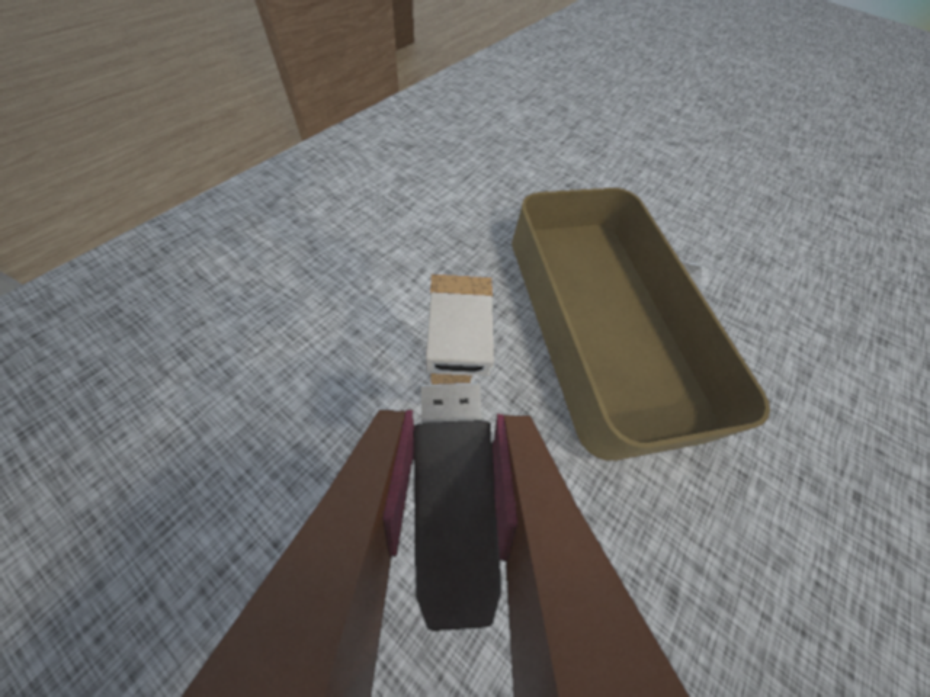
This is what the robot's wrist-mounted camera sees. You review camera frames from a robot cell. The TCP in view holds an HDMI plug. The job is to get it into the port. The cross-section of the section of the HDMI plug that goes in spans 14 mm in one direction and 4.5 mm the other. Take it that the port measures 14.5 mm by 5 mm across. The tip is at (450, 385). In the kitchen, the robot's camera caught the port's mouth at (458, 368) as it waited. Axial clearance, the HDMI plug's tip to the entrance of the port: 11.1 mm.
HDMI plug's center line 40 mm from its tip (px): (457, 569)
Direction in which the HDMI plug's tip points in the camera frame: [-0.05, -0.97, 0.25]
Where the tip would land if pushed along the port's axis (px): (451, 345)
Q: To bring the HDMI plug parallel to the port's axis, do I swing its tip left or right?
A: Right
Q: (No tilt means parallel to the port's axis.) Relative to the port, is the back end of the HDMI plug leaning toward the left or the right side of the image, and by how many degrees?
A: Toward the right side, 4 degrees
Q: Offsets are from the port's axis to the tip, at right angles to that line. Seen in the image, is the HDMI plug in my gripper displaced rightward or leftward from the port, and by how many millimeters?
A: Leftward, 2 mm
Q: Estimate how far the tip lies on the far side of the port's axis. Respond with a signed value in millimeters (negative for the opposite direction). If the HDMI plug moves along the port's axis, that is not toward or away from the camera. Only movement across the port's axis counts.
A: -14
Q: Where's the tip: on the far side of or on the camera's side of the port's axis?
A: Camera's side
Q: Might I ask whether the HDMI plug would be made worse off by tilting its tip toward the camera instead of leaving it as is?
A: Yes
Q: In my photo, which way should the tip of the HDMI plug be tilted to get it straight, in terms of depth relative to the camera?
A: Away from the camera
